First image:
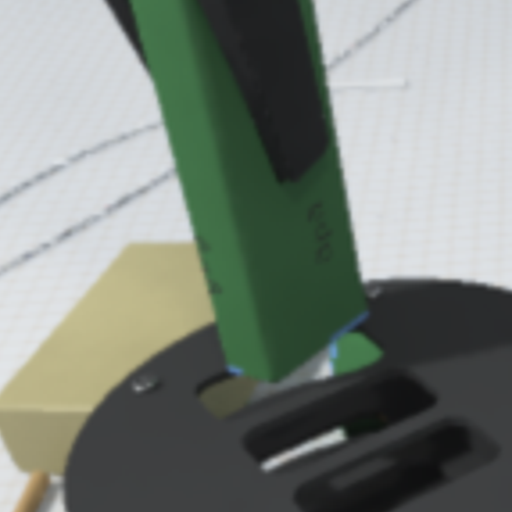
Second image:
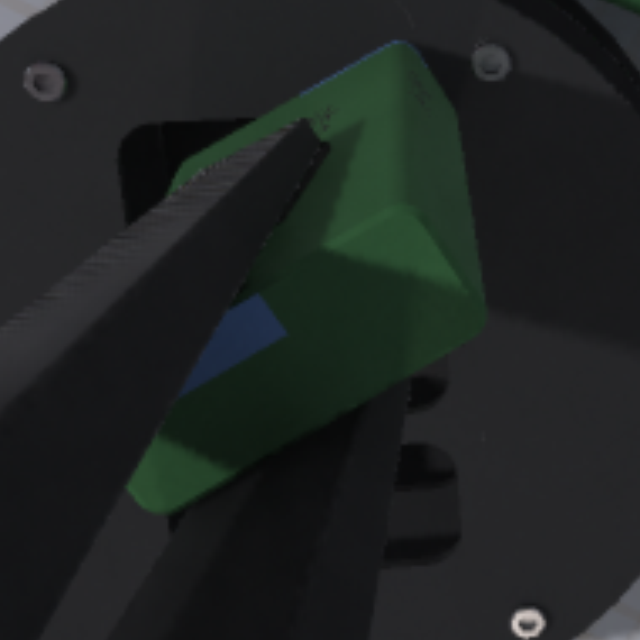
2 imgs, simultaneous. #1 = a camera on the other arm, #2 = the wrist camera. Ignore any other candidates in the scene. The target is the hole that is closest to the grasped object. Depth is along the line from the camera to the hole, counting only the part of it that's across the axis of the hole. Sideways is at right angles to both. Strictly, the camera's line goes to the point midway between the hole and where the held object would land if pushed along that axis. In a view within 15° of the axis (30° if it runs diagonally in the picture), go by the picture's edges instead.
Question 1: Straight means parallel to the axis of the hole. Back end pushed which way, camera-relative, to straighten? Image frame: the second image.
Away from the camera.
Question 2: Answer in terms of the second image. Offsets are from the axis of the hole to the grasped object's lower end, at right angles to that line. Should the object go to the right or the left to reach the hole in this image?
The left
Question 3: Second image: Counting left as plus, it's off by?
-2.3 mm
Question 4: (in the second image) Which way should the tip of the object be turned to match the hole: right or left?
Right
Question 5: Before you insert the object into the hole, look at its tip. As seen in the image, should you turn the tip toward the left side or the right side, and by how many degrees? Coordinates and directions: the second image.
The right side, 3 degrees
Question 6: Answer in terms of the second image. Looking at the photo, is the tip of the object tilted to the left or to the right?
To the left.
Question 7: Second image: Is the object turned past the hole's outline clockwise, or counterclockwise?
counterclockwise
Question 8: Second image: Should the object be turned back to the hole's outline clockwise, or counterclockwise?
clockwise
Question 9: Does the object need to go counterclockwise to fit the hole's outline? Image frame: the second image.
No
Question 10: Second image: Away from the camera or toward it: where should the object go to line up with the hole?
Away from it
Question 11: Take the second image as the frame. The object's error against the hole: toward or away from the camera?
Toward
